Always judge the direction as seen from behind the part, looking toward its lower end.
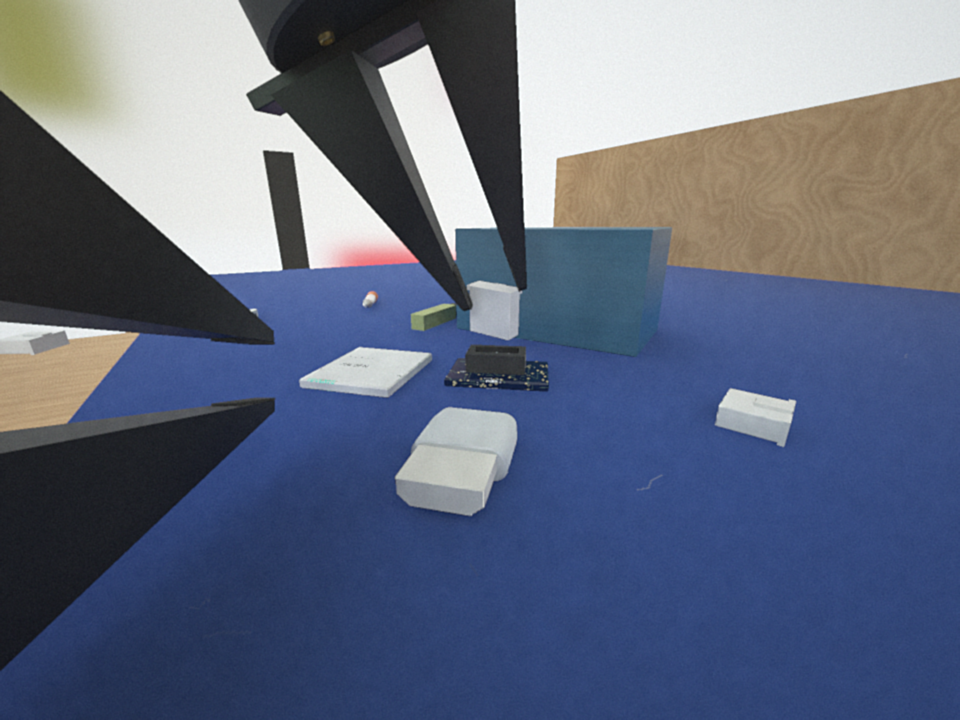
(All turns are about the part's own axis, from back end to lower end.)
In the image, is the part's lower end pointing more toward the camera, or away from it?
away

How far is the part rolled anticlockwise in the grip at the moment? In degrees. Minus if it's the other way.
-31
